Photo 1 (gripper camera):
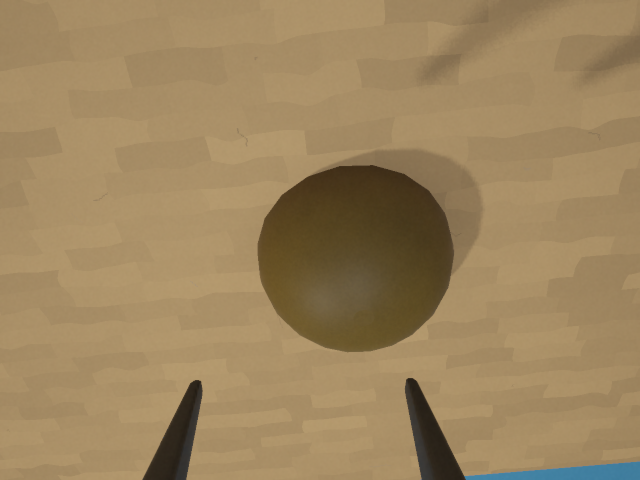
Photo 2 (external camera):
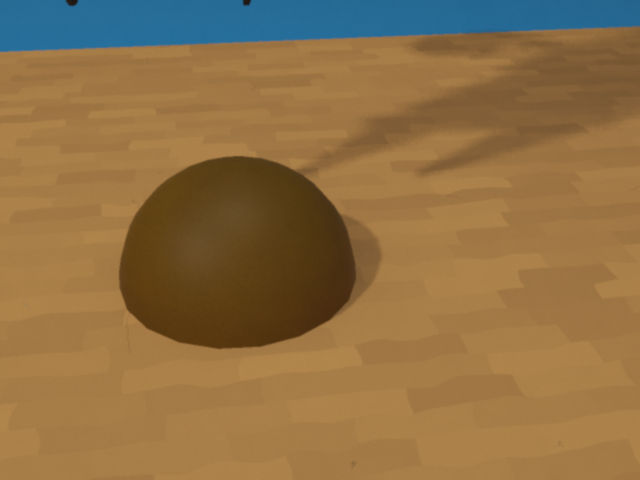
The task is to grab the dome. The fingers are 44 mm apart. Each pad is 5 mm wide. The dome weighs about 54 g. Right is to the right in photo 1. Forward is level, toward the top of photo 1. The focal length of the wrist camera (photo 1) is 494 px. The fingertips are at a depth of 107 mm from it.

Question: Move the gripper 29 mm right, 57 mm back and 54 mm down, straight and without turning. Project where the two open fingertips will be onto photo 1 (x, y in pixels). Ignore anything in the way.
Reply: (326, 376) and (444, 374)

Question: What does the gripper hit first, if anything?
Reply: Nothing

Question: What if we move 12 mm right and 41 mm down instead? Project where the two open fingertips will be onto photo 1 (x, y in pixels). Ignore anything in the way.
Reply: (269, 272) and (422, 271)

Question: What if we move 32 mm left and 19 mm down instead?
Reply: (87, 327) and (266, 326)

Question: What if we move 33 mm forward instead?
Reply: (178, 261) and (421, 261)

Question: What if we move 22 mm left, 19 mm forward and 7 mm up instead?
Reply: (58, 346) and (301, 344)

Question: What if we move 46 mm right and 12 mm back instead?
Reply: (407, 419) and (594, 416)

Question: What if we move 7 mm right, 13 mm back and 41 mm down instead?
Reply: (255, 309) and (401, 308)

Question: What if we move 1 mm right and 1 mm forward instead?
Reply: (207, 384) and (411, 382)

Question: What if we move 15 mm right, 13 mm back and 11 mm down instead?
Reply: (277, 385) and (453, 383)
